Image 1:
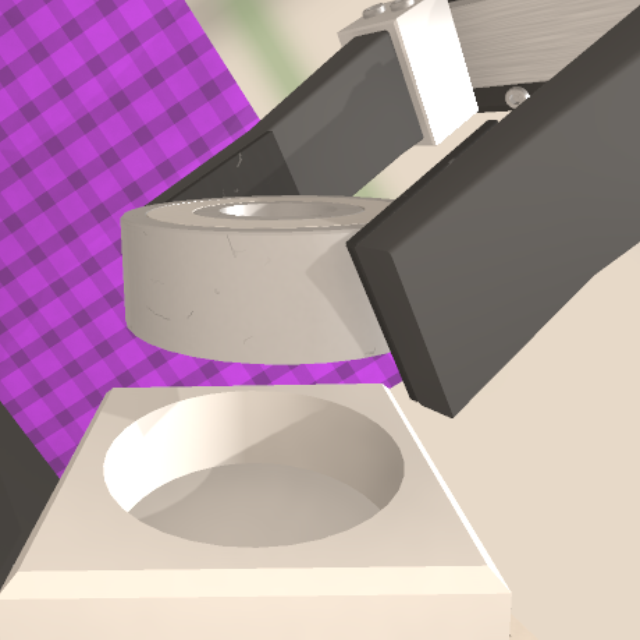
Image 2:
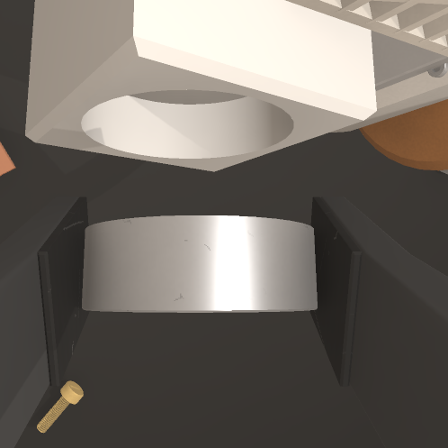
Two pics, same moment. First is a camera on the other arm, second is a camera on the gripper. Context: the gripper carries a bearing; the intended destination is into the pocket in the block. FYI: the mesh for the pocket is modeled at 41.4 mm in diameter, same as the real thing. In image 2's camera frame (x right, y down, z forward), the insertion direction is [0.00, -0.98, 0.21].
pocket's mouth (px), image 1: (252, 450)
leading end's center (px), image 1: (279, 309)
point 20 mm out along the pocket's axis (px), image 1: (249, 313)
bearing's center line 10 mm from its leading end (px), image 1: (278, 236)
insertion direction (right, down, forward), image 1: [0.02, 0.99, 0.16]
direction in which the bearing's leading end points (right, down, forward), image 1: [0.02, 0.99, 0.16]
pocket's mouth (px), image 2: (187, 131)
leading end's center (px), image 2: (199, 232)
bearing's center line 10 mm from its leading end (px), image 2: (199, 288)
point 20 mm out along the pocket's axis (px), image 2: (187, 231)
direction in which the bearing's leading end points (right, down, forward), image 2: [0.00, -0.98, 0.21]
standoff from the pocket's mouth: 20.5 mm
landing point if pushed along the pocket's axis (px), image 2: (199, 125)
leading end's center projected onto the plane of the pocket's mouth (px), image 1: (280, 450)

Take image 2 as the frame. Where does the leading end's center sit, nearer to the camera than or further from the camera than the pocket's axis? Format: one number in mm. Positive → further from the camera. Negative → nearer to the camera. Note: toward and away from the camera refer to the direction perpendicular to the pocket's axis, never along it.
-3.2

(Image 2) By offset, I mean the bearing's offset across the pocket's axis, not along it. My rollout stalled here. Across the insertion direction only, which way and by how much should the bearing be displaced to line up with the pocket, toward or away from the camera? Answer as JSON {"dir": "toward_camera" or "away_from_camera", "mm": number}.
{"dir": "away_from_camera", "mm": 3.2}

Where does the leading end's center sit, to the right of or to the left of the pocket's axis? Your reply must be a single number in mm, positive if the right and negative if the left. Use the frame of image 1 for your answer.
+4.0
